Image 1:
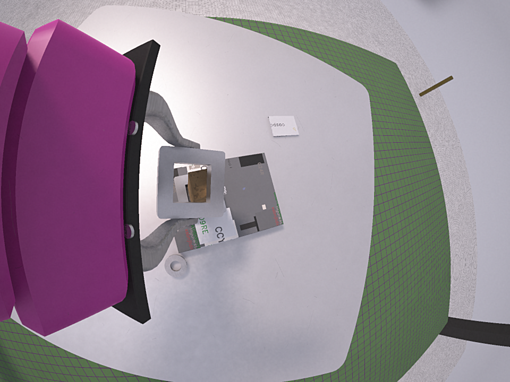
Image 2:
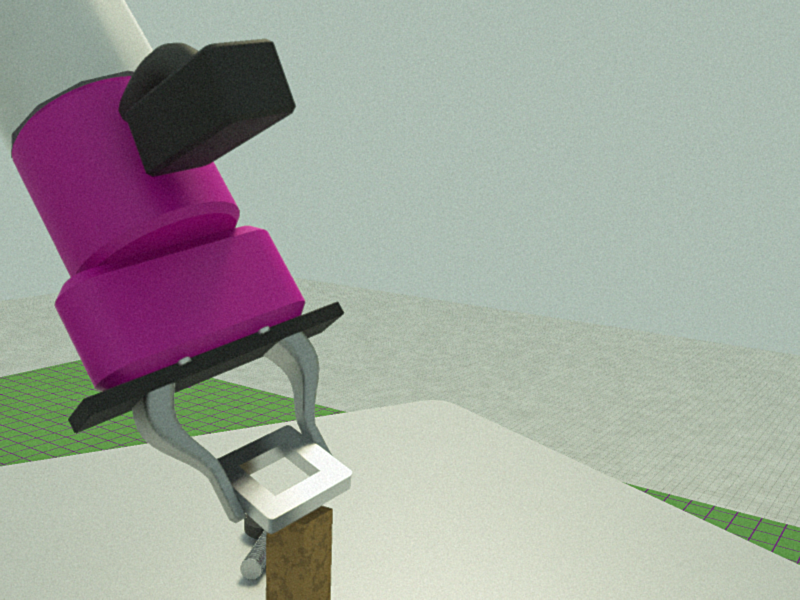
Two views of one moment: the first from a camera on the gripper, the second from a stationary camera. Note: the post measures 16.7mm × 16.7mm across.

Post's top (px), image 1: (204, 182)
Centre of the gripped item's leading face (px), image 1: (189, 183)
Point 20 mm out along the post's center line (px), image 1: (207, 174)
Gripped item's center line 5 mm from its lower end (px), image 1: (191, 183)
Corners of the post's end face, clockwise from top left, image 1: (188, 172), (214, 167), (220, 193), (193, 199)
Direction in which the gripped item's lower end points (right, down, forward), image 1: [-0.57, -0.02, 0.82]
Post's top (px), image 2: (300, 510)
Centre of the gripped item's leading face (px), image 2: (280, 483)
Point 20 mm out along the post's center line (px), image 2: (301, 457)
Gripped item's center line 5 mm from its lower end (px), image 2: (280, 472)
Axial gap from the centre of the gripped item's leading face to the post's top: 8 mm
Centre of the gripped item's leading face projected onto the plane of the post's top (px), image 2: (279, 504)
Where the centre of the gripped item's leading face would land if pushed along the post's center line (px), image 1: (189, 185)
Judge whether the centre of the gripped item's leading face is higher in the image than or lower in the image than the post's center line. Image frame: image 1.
Lower
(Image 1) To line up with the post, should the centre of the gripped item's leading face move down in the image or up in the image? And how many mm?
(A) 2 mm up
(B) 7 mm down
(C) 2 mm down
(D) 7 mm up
A
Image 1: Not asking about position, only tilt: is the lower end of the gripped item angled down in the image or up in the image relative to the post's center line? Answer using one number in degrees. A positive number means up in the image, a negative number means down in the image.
10
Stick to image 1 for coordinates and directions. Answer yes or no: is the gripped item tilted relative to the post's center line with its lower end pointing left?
Yes
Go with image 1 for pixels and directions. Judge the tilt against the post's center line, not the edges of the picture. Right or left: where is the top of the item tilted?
right
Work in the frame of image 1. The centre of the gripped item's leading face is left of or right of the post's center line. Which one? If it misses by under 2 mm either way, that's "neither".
Left
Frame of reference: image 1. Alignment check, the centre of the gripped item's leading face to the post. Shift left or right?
Right
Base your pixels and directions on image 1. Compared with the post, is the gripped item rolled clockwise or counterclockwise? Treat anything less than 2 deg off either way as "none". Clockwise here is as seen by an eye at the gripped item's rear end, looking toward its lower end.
Clockwise
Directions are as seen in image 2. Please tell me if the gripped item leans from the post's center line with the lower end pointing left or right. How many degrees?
Left, 1 deg
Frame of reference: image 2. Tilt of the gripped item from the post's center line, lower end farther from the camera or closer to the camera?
Farther
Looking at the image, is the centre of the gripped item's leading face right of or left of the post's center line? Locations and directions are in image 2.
Left
